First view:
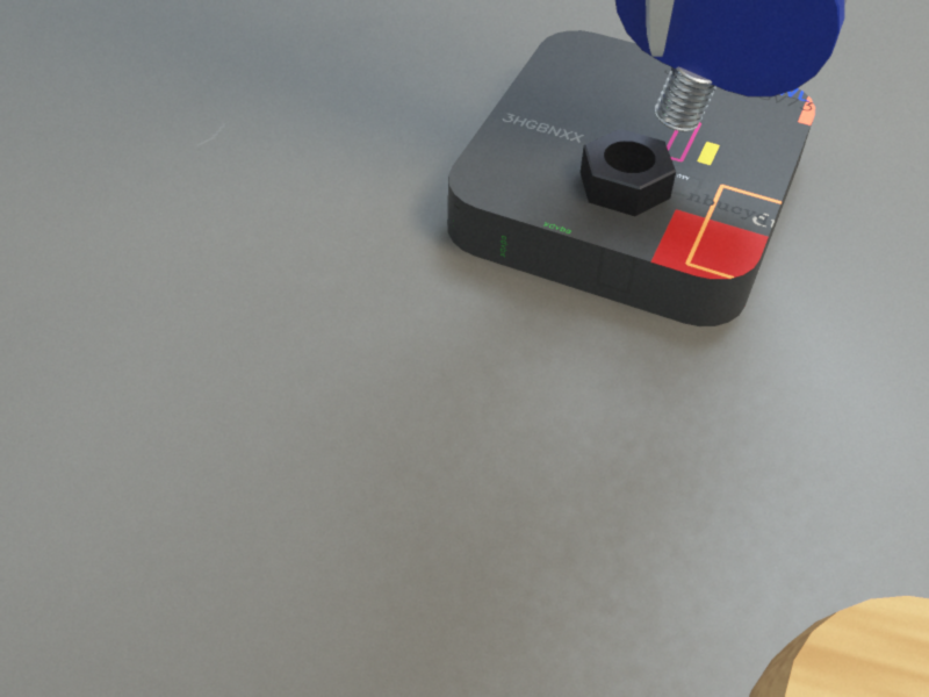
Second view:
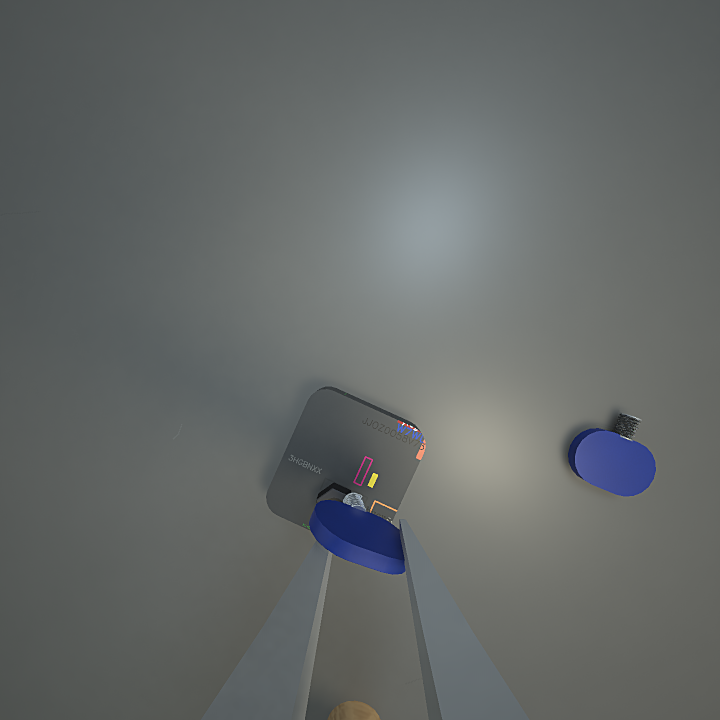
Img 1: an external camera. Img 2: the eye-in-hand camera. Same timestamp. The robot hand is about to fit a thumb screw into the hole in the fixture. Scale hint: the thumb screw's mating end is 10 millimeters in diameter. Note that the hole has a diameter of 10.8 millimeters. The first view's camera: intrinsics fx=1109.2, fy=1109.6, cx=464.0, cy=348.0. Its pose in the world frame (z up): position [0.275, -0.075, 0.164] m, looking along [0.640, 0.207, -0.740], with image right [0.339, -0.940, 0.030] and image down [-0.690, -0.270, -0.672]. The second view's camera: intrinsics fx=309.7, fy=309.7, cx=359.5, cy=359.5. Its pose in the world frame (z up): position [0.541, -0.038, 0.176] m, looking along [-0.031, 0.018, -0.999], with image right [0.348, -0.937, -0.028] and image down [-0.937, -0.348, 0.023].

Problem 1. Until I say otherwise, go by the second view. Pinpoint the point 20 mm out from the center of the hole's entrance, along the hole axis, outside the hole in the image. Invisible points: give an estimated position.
[329, 530]
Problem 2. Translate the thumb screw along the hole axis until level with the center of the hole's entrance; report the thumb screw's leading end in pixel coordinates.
[353, 496]
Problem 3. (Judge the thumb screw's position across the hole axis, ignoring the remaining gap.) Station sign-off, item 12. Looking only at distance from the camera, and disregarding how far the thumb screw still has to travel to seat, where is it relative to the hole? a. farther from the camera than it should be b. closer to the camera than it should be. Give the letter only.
b
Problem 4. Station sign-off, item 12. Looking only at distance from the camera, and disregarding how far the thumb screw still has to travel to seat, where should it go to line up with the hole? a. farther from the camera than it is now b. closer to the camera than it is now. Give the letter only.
a
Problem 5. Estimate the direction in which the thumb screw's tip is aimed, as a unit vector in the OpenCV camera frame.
[-0.16, -0.03, 0.99]
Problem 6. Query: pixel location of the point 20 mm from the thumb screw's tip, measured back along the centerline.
[358, 524]
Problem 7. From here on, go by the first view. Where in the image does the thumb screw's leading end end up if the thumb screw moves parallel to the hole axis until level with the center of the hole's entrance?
[671, 139]
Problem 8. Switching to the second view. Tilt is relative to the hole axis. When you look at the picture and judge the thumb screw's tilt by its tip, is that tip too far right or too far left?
The tip is too far left.
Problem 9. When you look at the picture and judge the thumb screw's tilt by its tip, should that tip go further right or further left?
The tip should go further right.
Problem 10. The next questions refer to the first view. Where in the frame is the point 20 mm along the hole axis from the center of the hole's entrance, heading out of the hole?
[644, 74]
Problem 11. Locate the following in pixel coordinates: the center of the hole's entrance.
[629, 156]
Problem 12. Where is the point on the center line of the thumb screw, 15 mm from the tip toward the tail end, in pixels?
[703, 56]
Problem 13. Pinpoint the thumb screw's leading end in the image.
[676, 117]
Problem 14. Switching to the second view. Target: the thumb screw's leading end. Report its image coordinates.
[352, 502]
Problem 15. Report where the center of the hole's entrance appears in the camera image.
[334, 508]
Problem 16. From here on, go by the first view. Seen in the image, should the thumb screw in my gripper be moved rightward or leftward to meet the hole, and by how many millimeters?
Leftward, 7.9 mm
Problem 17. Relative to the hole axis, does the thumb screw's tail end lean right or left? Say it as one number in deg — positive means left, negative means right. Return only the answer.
-11
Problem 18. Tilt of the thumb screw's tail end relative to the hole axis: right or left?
right
